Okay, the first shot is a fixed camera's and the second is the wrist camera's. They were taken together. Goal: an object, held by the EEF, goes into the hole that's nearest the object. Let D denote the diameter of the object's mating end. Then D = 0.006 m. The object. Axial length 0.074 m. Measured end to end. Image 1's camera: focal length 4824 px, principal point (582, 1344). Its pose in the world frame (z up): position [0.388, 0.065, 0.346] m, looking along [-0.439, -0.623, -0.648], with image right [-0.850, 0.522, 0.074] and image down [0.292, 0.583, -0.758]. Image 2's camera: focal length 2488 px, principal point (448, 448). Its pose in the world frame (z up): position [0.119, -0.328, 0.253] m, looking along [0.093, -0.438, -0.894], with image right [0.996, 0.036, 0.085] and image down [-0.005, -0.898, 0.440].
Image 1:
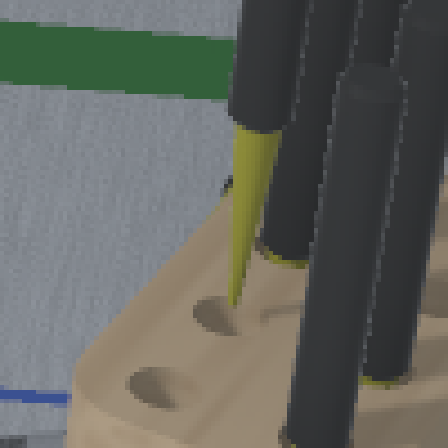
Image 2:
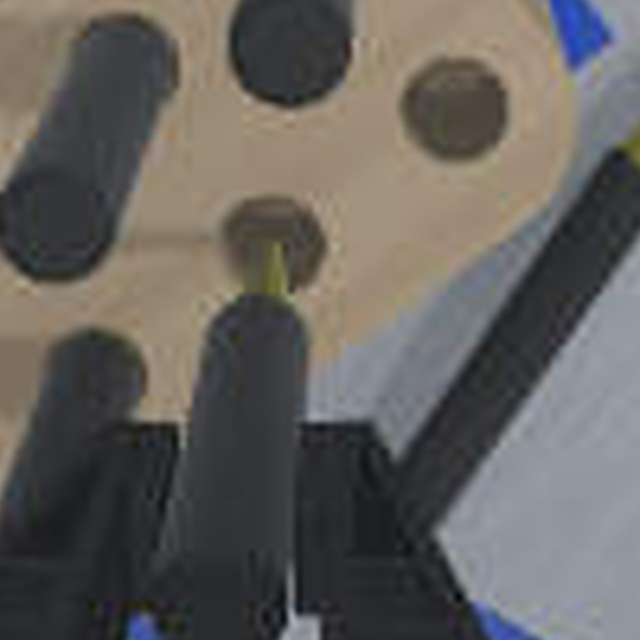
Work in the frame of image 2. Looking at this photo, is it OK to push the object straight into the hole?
Yes. It's lined up and straight, so slide it straight in.
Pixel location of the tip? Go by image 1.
(233, 304)
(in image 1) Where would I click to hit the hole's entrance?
(229, 316)
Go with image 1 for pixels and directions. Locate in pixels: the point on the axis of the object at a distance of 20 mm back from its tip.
(253, 161)
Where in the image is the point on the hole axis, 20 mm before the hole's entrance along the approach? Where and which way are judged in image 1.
(250, 174)
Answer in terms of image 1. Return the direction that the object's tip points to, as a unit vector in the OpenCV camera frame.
[-0.17, 0.73, 0.67]
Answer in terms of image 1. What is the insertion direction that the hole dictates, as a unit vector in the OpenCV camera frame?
[-0.17, 0.73, 0.67]
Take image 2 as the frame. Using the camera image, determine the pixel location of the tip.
(272, 245)
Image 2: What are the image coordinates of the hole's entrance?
(271, 246)
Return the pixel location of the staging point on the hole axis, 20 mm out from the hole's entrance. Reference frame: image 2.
(260, 319)
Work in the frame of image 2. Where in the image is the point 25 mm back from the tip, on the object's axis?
(258, 340)
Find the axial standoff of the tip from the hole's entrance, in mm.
2 mm
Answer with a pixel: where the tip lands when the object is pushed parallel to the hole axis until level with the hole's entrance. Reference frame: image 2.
(273, 238)
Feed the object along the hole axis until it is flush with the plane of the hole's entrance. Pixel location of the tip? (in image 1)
(231, 319)
